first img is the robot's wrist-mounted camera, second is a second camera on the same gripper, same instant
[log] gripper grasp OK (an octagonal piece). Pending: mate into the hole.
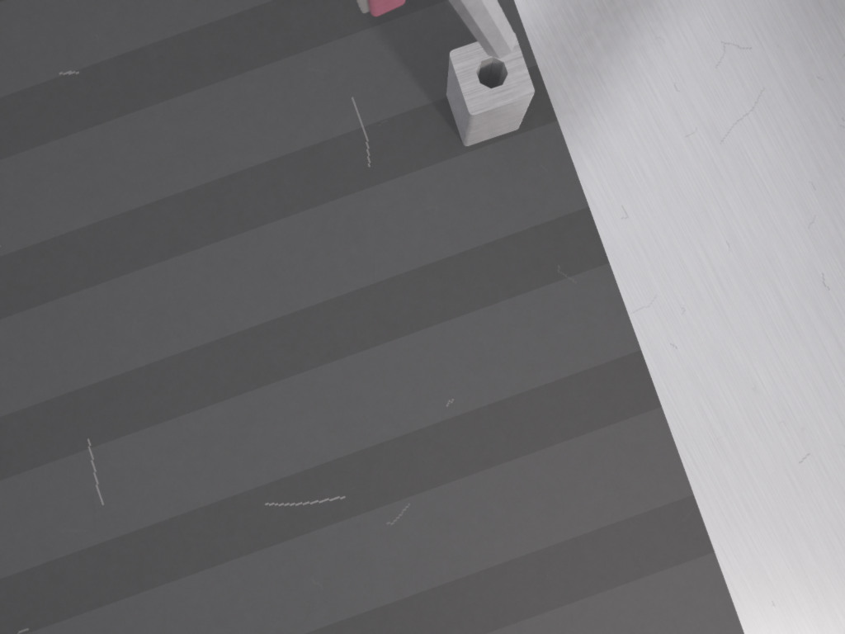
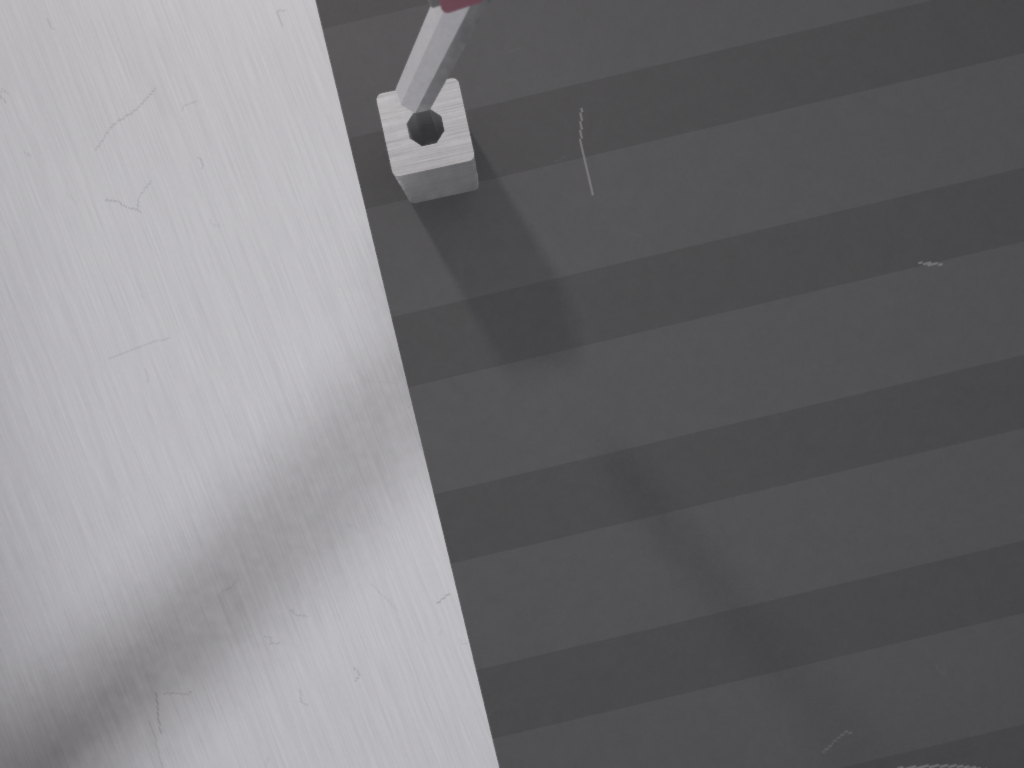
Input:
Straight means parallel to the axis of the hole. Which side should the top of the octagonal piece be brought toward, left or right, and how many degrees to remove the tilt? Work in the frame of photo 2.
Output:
Left, 17°
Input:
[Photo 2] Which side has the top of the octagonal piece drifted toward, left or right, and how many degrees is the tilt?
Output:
Right, 17°
